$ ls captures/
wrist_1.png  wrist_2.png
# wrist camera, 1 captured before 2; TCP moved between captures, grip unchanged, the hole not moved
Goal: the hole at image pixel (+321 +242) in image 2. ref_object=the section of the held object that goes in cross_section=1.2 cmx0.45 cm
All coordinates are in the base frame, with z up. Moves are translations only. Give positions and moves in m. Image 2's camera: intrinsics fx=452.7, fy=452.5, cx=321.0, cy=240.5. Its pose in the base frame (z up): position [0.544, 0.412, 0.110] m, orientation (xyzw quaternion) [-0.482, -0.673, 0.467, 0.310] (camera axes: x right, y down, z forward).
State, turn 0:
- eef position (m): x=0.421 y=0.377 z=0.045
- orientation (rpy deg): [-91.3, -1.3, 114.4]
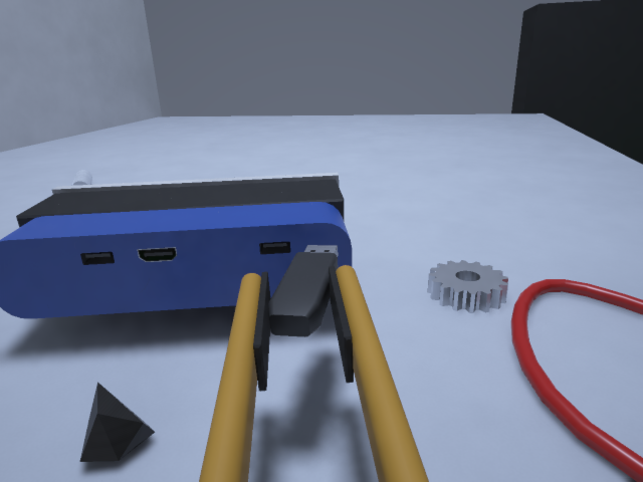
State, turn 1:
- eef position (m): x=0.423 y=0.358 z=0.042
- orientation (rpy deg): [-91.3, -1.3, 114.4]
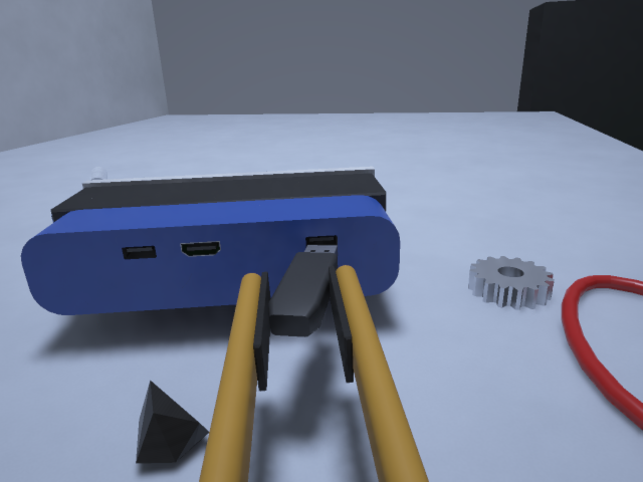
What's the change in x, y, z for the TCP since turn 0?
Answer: x=0.002 y=-0.019 z=-0.003
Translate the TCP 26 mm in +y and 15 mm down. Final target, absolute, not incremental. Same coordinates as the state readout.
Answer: x=0.423 y=0.384 z=0.027
